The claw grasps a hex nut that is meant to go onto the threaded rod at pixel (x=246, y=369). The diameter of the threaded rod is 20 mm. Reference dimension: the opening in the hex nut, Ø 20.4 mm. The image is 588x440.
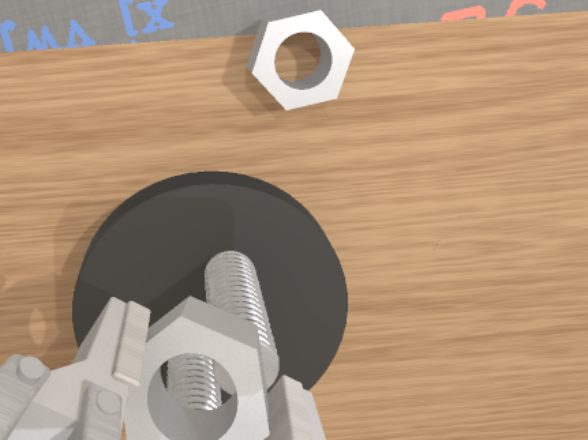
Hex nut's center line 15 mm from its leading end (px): (193, 395)
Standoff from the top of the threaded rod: 16.8 mm
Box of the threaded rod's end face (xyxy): [215, 342, 277, 396]
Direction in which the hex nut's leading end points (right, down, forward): [0.09, 0.05, 0.99]
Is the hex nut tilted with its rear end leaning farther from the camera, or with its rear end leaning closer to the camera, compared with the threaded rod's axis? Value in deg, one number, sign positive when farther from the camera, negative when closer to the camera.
-17
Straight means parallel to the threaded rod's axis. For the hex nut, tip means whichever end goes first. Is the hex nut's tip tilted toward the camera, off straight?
No.
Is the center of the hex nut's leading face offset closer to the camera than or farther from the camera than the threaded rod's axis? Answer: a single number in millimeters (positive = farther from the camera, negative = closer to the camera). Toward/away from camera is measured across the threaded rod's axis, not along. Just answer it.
-15.1
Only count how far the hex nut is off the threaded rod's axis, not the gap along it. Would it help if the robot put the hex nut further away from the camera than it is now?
Yes
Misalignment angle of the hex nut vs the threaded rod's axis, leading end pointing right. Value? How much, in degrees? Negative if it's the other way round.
6
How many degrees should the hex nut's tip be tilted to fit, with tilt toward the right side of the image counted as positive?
-6°
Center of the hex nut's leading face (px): (200, 369)
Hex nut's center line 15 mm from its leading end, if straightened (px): (202, 413)
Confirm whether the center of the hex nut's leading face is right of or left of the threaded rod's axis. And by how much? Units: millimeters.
Left, 12.3 mm
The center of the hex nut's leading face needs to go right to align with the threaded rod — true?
Yes
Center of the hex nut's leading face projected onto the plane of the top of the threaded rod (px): (197, 329)
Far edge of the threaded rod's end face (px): (249, 396)
